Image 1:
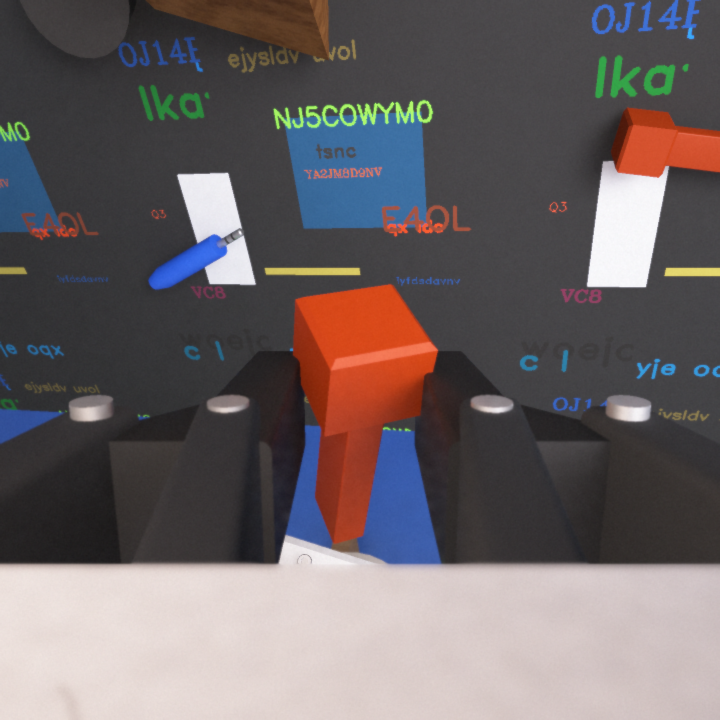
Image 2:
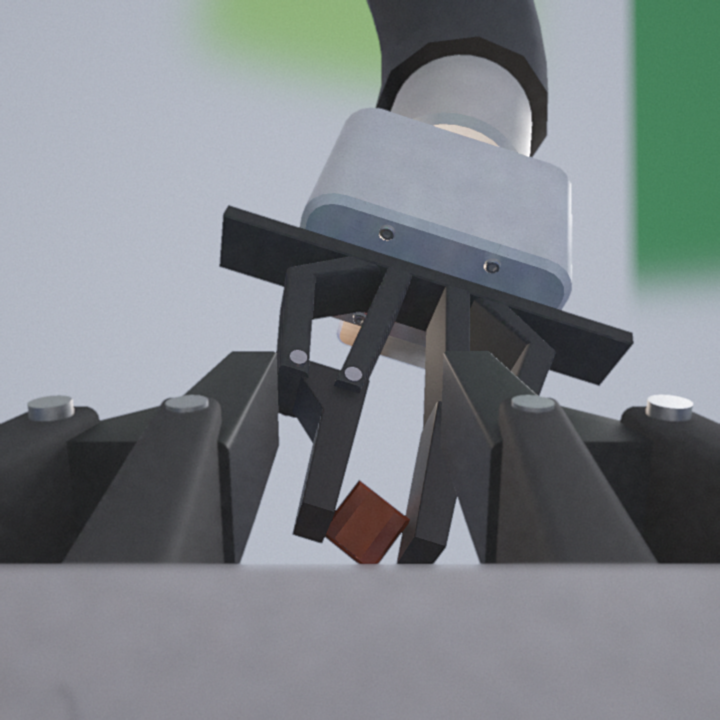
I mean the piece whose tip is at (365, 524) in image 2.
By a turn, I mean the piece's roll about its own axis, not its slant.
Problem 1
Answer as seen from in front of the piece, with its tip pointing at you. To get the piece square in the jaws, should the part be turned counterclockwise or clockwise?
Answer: counterclockwise
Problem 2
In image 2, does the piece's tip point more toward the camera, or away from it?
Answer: toward
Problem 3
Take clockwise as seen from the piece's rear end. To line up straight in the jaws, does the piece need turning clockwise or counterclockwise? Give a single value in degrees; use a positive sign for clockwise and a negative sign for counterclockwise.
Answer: 21
